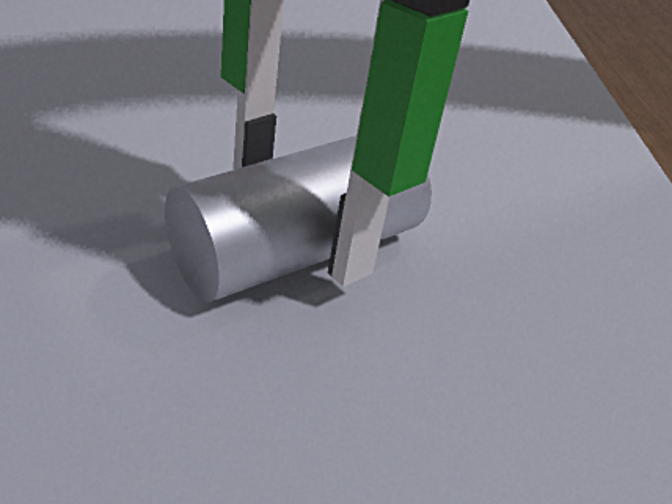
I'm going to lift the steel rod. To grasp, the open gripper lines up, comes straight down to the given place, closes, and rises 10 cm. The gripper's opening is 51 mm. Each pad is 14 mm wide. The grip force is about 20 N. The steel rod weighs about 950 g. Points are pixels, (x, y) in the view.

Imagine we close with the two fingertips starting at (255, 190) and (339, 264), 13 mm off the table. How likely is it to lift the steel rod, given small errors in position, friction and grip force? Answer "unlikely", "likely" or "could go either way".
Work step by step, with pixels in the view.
Way in: clear.
The fingers overlap it by 29 mm from their tips.
Width at the pads: 41 mm
Once gripped, the pads press on it head-on.
Weight: about 950 g
Center of mass: (297, 209), 1 mm horizontally from the middle of where it's gripped
The pads can hold that.
Answer: likely
